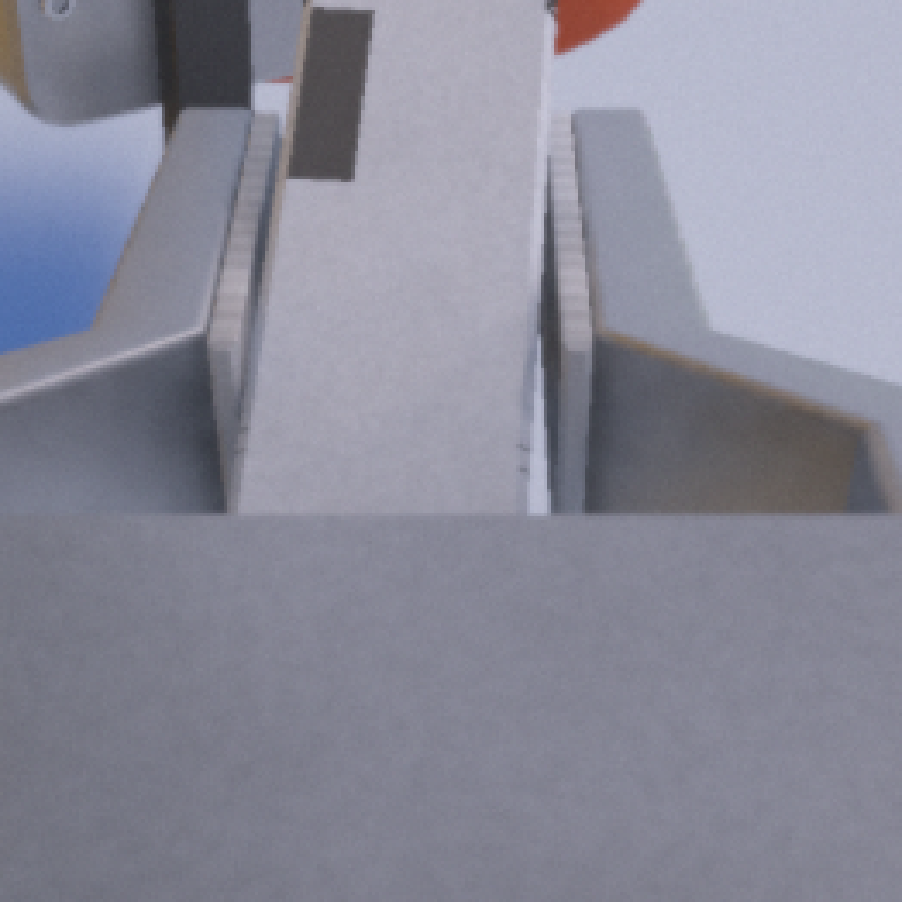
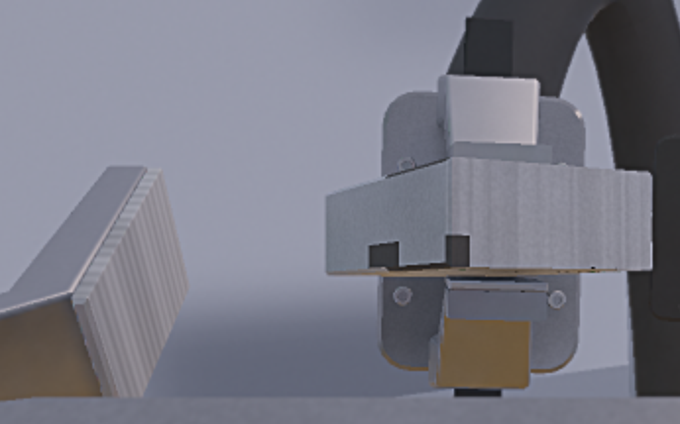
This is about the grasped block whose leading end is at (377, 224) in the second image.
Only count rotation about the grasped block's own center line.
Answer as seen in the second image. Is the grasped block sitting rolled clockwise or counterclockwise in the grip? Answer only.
Counterclockwise
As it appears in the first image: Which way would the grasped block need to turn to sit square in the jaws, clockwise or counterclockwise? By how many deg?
Counterclockwise, 4°
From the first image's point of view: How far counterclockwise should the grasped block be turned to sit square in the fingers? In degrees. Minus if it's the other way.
4
